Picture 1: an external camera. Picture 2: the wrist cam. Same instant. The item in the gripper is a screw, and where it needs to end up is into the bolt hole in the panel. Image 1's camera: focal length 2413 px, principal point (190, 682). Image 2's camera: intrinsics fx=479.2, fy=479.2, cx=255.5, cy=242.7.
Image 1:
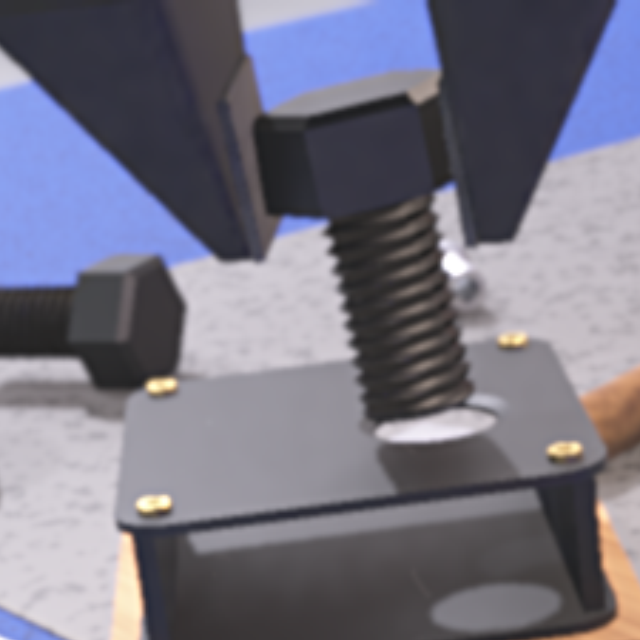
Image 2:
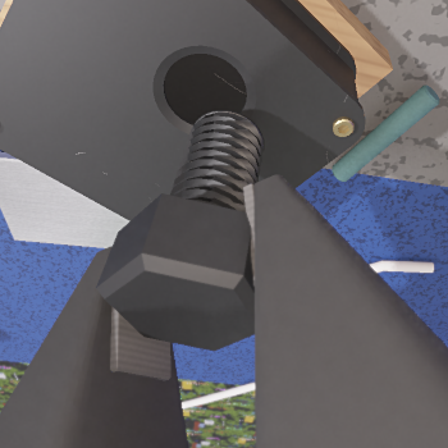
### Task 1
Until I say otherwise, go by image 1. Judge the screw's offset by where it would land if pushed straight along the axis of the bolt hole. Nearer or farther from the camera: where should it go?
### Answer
farther
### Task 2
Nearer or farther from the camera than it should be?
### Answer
nearer
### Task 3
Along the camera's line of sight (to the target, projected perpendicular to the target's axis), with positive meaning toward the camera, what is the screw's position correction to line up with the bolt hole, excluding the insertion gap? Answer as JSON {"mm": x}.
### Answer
{"mm": -8.6}
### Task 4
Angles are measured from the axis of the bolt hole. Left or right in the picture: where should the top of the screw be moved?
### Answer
Right
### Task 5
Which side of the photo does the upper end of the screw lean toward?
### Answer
The left.
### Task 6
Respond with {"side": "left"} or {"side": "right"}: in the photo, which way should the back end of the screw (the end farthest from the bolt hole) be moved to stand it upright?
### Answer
{"side": "right"}
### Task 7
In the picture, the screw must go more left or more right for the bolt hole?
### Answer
More right
